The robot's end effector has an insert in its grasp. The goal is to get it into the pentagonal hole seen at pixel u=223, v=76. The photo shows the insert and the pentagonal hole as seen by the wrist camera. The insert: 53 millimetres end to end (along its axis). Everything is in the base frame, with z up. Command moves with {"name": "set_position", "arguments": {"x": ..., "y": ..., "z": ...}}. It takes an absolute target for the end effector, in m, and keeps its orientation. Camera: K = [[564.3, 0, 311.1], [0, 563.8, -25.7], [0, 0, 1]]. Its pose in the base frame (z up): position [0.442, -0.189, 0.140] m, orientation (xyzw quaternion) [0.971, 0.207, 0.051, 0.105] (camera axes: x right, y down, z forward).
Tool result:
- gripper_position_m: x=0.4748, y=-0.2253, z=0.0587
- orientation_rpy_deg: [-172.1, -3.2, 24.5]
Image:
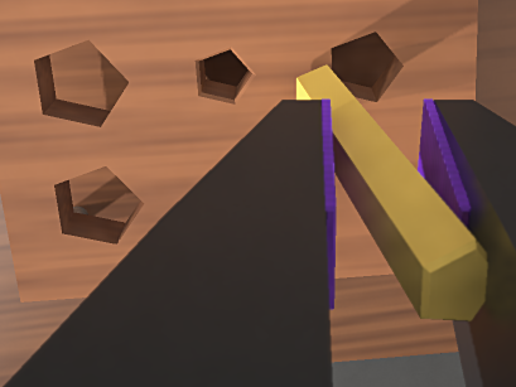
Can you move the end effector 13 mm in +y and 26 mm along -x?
{"name": "set_position", "arguments": {"x": 0.4488, "y": -0.2123, "z": 0.0587}}
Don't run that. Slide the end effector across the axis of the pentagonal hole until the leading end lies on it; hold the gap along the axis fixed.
{"name": "set_position", "arguments": {"x": 0.4572, "y": -0.2305, "z": 0.0587}}
